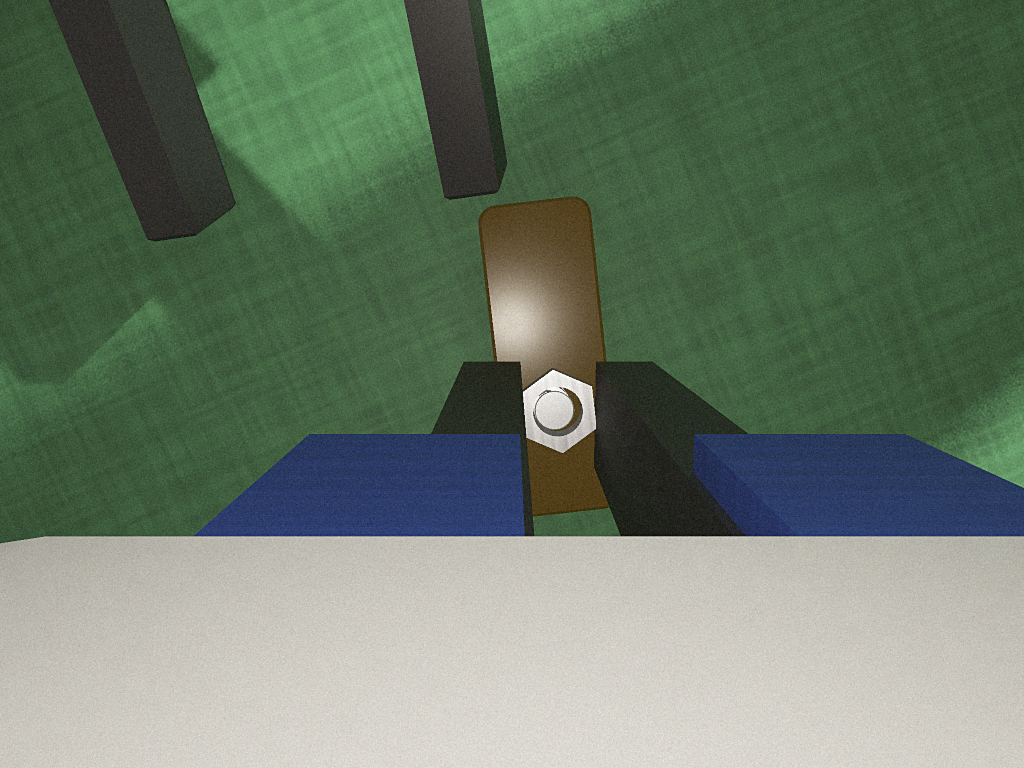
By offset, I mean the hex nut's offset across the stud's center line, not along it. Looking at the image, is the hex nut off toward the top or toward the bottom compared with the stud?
It's off toward the top of the image.

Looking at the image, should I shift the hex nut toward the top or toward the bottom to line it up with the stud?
Shift it toward the bottom of the image.

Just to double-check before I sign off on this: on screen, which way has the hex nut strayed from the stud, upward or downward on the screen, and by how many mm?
Upward, 2 mm
